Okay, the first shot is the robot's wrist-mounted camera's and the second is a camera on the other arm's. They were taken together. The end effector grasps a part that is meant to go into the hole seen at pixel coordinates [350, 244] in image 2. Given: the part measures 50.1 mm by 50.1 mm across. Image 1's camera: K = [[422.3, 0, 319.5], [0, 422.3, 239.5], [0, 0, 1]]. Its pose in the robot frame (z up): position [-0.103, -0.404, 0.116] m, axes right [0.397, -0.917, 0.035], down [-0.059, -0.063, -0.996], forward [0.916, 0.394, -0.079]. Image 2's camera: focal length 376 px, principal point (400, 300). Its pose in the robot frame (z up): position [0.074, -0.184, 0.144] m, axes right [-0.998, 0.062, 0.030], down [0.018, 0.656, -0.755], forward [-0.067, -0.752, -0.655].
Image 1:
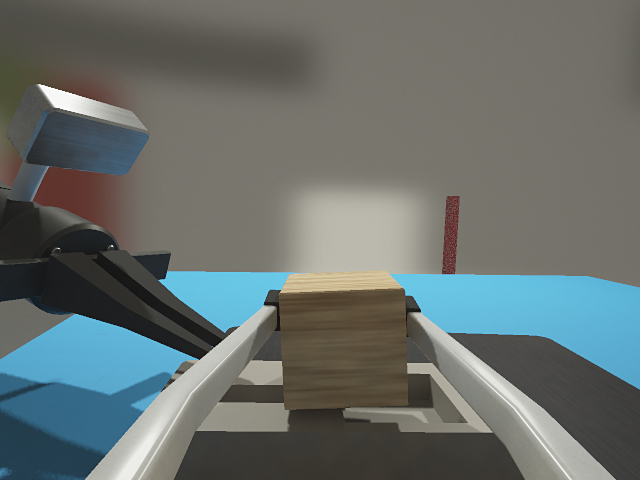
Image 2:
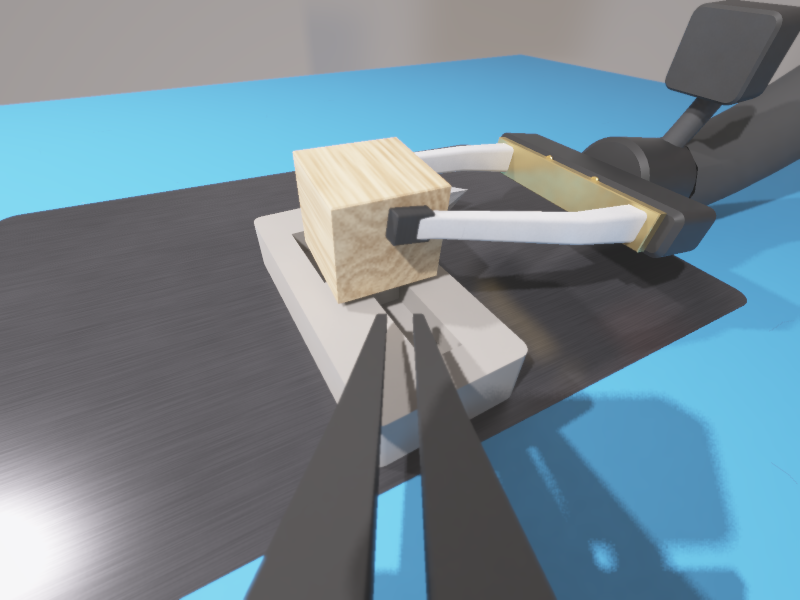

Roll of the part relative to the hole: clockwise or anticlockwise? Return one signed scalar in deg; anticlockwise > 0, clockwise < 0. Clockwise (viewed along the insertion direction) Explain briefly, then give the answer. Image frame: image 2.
Across its leading end, its midline runs from (321, 270) to (411, 247)
Matched to the hole, that would run from (322, 272) to (410, 245)
So it's rolled about 4° clockwise
=> -4
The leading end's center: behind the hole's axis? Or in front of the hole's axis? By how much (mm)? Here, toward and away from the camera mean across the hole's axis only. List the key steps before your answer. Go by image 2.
Image 2: leading end at (368, 258), hole at (350, 244)
Image 1: leading end at (343, 383), hole at (393, 394)
Let g be the gap along the axis, d the offset away from image 2's camera, and s the offset to the right in image 2
s ≈ 9.1 mm
In image 2 it looks -7.4 mm out along the axis: 0.84 g + 0.54 d - 0.01 s = -7.4
In image 1 it looks -22.9 mm across the axis (right is positive): 0.99 d - 0.17 s = -22.9
Solving: g = 5.2 mm, d = -21.6 mm
=> 21.6 mm in front
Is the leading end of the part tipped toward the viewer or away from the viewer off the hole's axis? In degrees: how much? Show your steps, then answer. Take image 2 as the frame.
If it were straight, the part would be seen about 55° from end-on
It's seen about 51° from end-on
Its tail end leans 55 - 51 = 4° toward the viewer, so its leading end points away from the viewer
=> 4 degrees away
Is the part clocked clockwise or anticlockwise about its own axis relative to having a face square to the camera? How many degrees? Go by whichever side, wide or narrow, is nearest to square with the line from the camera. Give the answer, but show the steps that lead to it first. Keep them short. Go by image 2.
Across its leading end, its midline runs from (321, 270) to (411, 247)
Square to the camera, that would run from (319, 257) to (416, 258)
So it's rolled about 23° anticlockwise
=> 23 degrees anticlockwise
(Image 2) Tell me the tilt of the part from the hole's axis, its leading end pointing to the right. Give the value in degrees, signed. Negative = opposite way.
-1
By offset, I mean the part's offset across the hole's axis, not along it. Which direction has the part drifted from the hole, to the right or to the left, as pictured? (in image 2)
It has drifted to the right.
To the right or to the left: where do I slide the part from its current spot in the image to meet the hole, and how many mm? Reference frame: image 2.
To the left, 9.1 mm
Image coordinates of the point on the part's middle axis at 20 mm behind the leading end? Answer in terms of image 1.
(341, 340)
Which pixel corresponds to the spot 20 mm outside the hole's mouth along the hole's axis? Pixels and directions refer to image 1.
(395, 352)
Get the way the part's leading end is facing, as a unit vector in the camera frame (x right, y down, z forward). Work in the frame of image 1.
[0.04, 1.00, 0.07]
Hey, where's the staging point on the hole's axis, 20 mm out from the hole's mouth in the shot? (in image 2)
(348, 211)
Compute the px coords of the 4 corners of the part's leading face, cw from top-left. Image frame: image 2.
(306, 242), (391, 222), (434, 275), (339, 303)
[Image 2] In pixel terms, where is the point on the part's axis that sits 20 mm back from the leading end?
(368, 224)
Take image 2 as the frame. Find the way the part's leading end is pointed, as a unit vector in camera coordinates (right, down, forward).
[-0.06, 0.71, 0.71]
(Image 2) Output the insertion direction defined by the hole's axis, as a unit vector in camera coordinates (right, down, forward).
[-0.03, 0.75, 0.66]
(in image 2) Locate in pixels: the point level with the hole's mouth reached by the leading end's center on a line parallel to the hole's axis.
(368, 266)
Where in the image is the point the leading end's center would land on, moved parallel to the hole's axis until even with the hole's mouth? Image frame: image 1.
(342, 393)
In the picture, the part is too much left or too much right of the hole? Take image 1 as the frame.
Too much left
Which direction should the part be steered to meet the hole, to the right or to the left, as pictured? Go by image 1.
It should be steered to the right.
